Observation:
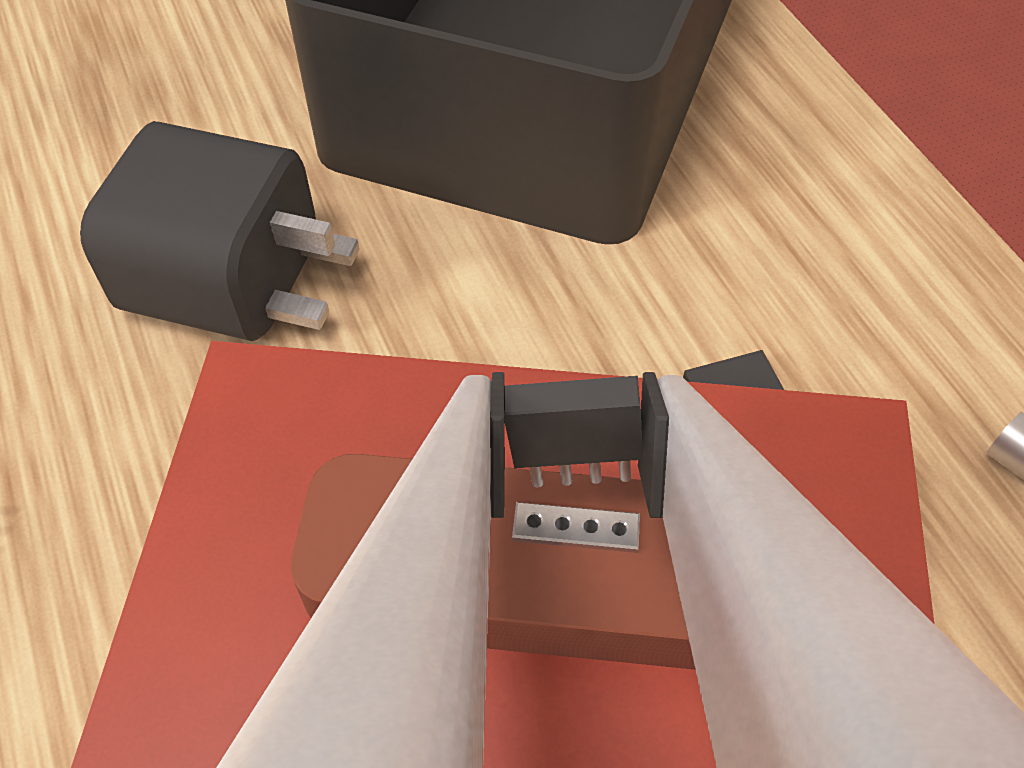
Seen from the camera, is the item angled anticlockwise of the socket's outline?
Yes

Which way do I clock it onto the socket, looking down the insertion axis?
Clockwise

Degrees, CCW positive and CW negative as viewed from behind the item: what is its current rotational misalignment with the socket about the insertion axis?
6°

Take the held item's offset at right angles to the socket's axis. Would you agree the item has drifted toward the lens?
No

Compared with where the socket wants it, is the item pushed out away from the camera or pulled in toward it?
Pushed out

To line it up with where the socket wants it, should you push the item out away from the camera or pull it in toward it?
Pull in

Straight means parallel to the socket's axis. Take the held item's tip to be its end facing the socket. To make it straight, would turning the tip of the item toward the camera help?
No

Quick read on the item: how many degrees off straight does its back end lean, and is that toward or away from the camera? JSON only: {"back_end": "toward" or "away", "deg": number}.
{"back_end": "away", "deg": 5}

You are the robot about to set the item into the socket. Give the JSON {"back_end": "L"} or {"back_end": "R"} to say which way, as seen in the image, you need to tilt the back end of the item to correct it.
{"back_end": "R"}
